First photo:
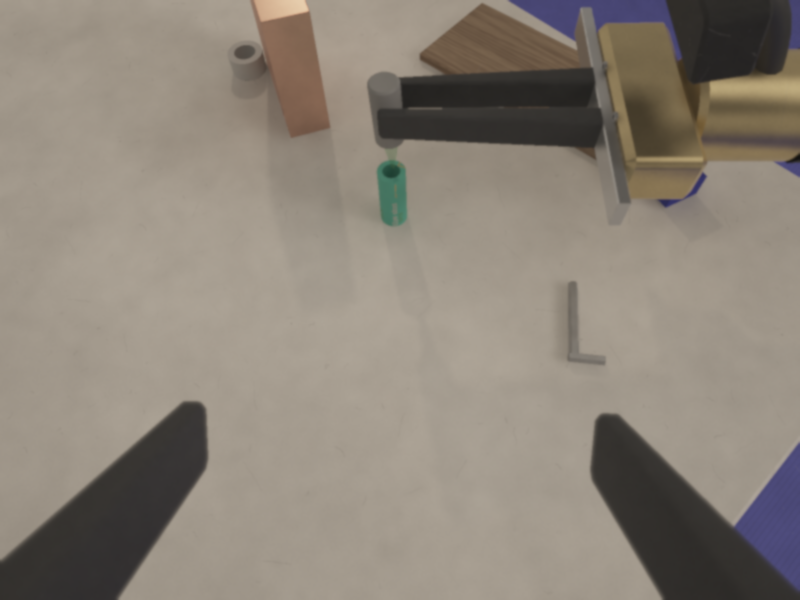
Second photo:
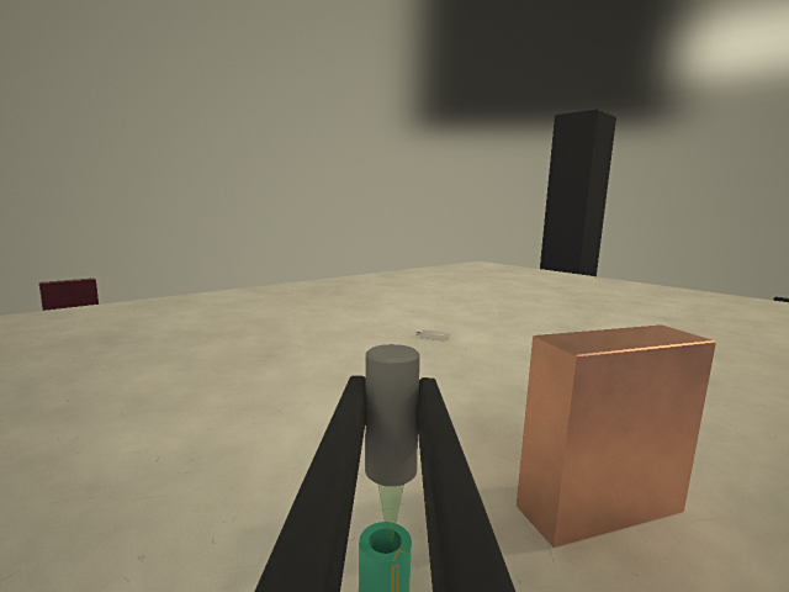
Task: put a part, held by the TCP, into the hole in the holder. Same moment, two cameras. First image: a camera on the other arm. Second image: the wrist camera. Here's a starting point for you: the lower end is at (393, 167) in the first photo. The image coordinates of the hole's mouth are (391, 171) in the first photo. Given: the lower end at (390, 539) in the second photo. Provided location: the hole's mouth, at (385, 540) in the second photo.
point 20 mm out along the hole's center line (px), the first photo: (389, 146)
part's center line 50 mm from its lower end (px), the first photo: (385, 100)
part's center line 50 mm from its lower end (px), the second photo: (392, 389)
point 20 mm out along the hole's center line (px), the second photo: (386, 484)
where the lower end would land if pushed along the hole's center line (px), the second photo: (390, 543)
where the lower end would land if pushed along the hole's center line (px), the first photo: (393, 169)
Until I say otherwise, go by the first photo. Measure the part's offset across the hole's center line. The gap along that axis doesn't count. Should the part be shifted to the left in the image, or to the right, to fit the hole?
It should be shifted to the left.
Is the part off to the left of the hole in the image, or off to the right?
It's off to the right.
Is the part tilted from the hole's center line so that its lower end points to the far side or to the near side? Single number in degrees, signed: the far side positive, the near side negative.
1
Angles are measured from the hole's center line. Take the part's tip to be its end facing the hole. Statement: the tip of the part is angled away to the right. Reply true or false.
true
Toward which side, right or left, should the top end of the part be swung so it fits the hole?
right
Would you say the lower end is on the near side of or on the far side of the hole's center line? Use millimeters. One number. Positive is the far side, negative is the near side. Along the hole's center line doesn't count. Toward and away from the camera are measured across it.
1.4
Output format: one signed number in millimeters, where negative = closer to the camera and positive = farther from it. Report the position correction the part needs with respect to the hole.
-1.4
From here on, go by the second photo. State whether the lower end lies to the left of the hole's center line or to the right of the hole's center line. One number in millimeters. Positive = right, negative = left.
1.5
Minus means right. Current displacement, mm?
-1.5 mm
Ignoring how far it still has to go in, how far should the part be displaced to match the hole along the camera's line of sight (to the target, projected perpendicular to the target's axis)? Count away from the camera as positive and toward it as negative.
+1.1 mm
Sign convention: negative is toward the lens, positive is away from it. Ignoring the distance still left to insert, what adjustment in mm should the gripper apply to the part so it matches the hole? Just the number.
1.1
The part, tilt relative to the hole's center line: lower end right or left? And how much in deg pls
right, 1°
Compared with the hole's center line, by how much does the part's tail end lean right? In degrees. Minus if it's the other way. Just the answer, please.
-1
